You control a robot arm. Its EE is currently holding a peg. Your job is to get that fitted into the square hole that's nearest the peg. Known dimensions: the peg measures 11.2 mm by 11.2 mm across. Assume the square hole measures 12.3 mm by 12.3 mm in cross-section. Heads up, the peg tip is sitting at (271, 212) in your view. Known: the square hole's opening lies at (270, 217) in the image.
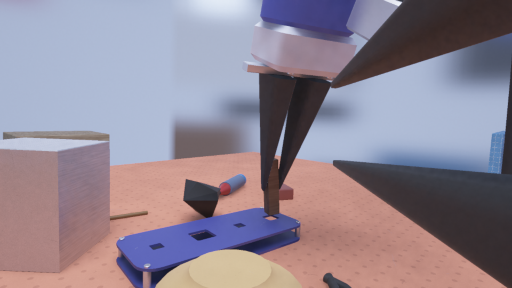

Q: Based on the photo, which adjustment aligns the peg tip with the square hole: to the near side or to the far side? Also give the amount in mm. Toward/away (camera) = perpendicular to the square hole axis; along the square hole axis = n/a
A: Unclear from this view: somewhere between 9.0 mm to the near side and 3.0 mm to the far side. I'd look again from closer, or from another side.
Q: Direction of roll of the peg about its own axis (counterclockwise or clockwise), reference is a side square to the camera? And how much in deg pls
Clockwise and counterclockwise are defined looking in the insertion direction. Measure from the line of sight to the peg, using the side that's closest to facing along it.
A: Unclear from this view: somewhere between 1° counterclockwise and 40° counterclockwise. A closer look or another angle would help.
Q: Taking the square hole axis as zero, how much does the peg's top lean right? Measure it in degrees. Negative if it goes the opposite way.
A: -4
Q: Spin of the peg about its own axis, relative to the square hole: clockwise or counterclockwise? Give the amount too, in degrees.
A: Can't tell exactly from this view: somewhere between 32° clockwise and 7° counterclockwise. A closer look or another angle would help.
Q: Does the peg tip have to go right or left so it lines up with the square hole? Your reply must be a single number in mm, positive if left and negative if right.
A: 0.8
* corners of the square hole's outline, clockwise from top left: (261, 216), (271, 214), (280, 217), (270, 220)
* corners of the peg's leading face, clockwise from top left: (264, 212), (274, 210), (279, 213), (269, 215)
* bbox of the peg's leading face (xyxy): [264, 210, 279, 215]
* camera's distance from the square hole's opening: 30.1 cm
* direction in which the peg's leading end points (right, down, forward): [0.03, 0.99, 0.16]
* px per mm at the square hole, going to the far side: 0.4
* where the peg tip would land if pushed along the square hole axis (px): (271, 217)
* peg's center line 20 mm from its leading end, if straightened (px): (272, 192)
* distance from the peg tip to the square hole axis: 1.2 mm
